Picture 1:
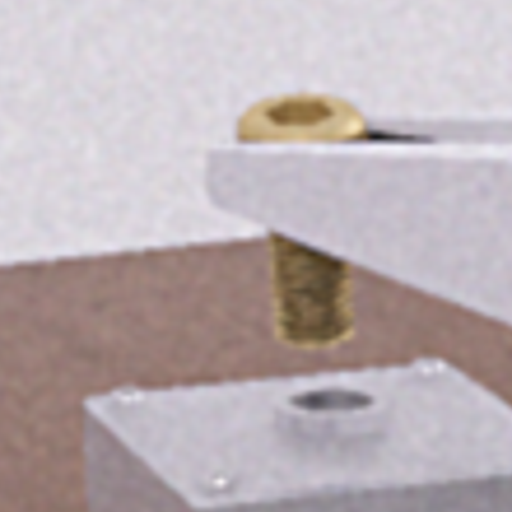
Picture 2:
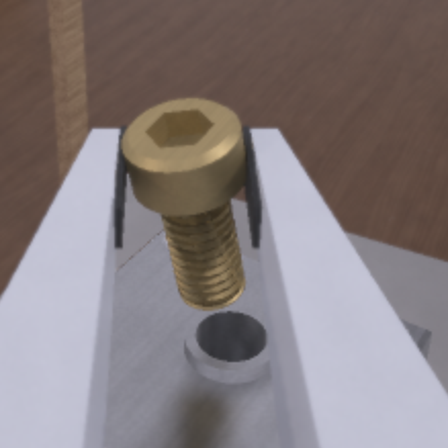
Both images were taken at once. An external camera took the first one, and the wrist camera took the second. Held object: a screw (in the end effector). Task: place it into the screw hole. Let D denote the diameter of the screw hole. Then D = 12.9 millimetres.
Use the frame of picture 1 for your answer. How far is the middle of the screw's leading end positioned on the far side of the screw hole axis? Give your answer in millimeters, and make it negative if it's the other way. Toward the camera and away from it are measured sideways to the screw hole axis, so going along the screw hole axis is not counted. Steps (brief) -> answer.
Picture 1: tip at [314, 332], screw hole at [331, 400]
Picture 2: tip at [212, 287], screw hole at [231, 335]
Let g be the gap along the axis, d the offset away from picture 1's camera, and s the offset to the right in picture 1
s ≈ -2.3 mm
In picture 1 it looks 9.9 mm out along the axis: 0.96 g + 0.27 d = 9.9
In picture 2 it looks -3.7 mm across the axis (right is positive): 0.74 d + 0.68 s = -3.7
Solving: g = 11.1 mm, d = -2.9 mm
Answer: -2.9

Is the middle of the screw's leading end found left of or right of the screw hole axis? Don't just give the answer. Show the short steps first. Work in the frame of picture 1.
Tip at [314, 332], screw hole at [331, 400]
Gap along the axis ≈ 11.1 mm
Pushed straight in, it lands at [316, 406]
Its miss has a component of 15.8 px left
Scale that way ≈ 6.76 px/mm
Offset = 15.8 / 6.76 = 2.3 mm
Answer: Left

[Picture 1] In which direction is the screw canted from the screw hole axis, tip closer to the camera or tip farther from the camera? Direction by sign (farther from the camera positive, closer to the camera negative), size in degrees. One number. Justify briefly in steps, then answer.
If it were straight, the screw would be seen about 75° from end-on
It's seen about 65° from end-on
Its tail end leans 75 - 65 = 10° closer to the camera, so its tip points farther from the camera
Answer: 10

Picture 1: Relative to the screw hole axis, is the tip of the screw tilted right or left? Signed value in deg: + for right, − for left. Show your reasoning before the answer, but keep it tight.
Tip at [314, 332]
30 mm back along its center line: [301, 140]
If it were straight, that would be at [310, 128]
The difference has a component of 9.3 px left
At about 7.03 px/mm, that's 9.3 / 7.03 = 1.3 mm
Its tail end leans asin(1.3 / 30) = 2° that way, so its tip points right
Answer: 2

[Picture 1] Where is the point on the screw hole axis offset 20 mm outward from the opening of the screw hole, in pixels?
[329, 268]

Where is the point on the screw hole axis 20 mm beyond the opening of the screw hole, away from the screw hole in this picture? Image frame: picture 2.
[235, 246]

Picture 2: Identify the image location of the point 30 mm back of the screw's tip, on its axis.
[183, 149]

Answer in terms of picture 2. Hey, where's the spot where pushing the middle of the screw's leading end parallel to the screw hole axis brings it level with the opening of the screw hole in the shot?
[210, 335]

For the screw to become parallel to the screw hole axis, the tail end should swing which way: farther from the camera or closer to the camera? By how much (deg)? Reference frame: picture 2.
Farther, 5°

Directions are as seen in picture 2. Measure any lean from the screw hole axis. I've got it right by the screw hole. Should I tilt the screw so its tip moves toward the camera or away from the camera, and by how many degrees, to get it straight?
Tip toward the camera, 5°
